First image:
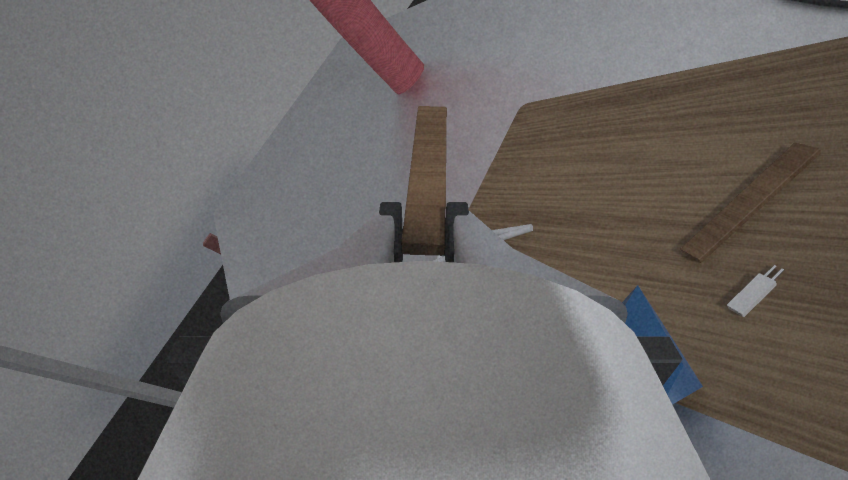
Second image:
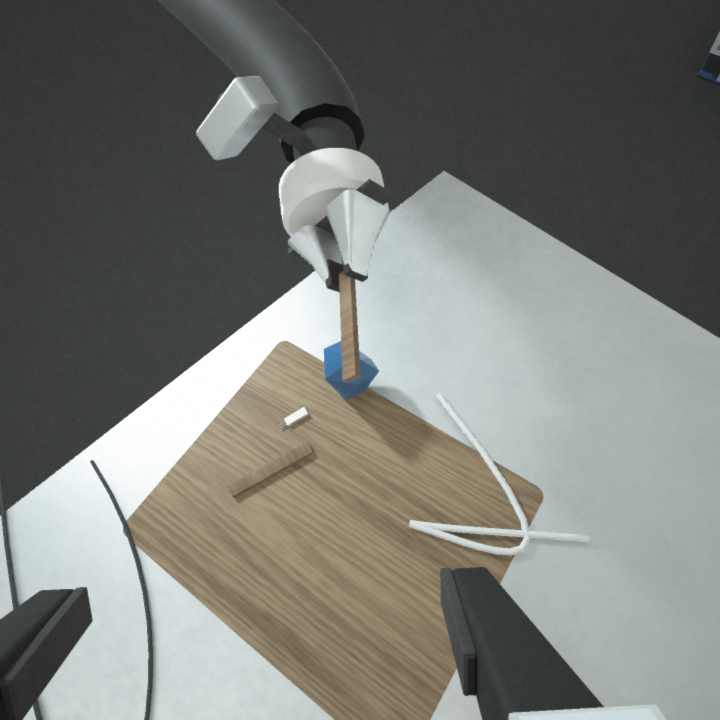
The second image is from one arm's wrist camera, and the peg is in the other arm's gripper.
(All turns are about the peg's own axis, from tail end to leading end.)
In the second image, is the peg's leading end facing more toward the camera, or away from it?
toward
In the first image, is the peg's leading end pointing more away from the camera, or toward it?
away
